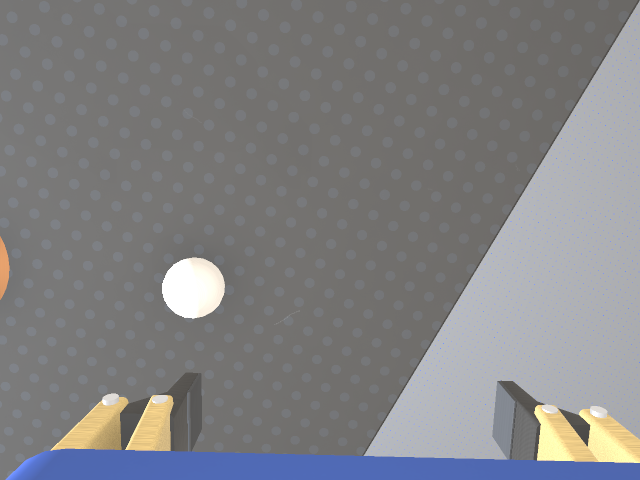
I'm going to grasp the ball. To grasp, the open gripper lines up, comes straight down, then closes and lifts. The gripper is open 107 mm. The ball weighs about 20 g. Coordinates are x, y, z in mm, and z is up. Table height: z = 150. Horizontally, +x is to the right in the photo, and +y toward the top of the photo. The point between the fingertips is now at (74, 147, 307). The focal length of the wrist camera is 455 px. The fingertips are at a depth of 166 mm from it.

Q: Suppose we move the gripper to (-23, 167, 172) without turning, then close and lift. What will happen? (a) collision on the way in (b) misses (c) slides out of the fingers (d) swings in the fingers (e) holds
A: e

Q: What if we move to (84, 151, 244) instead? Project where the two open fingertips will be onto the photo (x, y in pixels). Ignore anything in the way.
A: (254, 331) and (467, 337)

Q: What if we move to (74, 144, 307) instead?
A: (202, 410) and (493, 418)

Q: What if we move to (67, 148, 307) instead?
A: (182, 398) and (475, 406)
